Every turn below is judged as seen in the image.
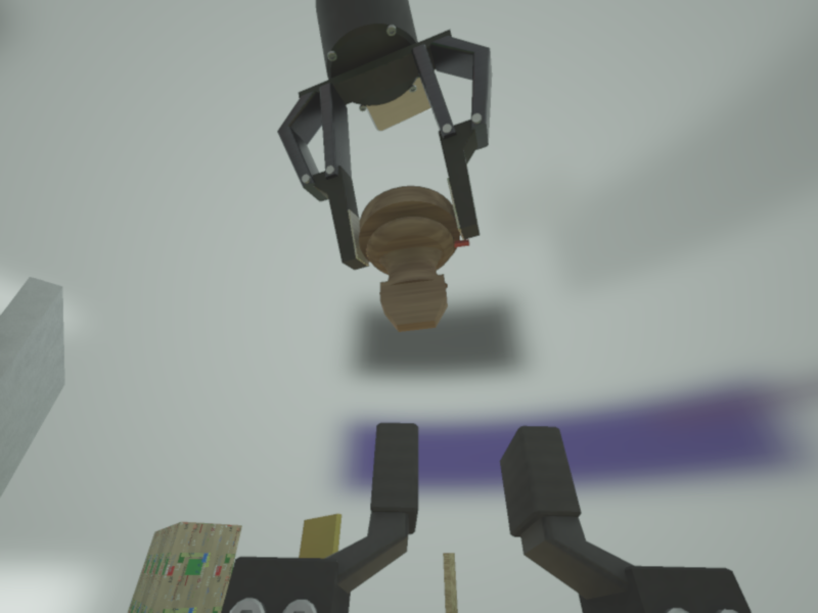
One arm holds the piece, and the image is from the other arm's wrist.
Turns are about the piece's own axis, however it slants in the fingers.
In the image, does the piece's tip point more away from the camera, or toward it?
Toward

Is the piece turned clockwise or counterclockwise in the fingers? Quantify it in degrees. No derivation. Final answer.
Clockwise, 11°
